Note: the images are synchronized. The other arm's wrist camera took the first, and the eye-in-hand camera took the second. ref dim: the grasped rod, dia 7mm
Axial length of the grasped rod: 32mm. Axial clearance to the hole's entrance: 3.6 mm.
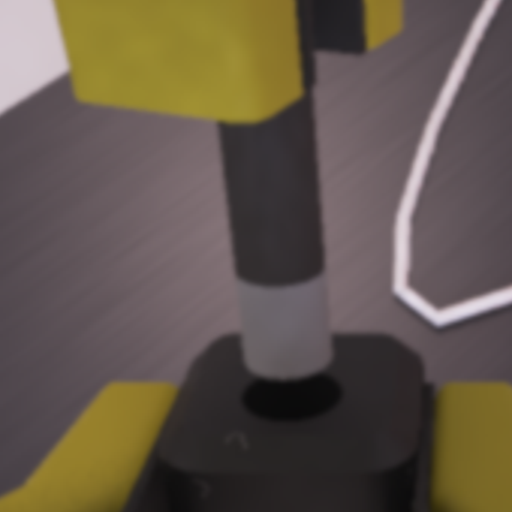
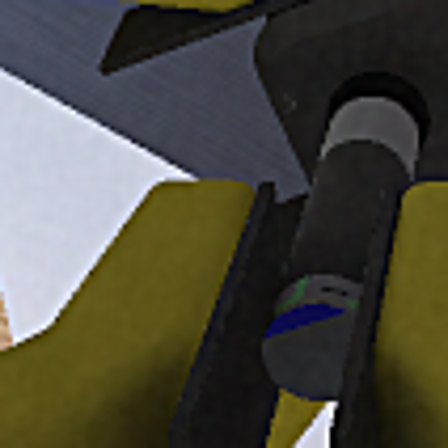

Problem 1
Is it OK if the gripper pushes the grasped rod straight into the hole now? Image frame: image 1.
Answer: Yes. It's lined up and straight, so slide it straight in.
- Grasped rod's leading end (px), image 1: (288, 356)
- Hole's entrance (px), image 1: (292, 394)
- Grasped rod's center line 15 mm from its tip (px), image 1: (272, 180)
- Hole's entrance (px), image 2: (378, 119)
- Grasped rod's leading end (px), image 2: (373, 137)
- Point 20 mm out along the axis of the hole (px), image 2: (349, 235)
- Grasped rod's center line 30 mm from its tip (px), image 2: (324, 336)
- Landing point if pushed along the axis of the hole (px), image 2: (378, 119)
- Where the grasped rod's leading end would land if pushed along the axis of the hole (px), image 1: (292, 394)
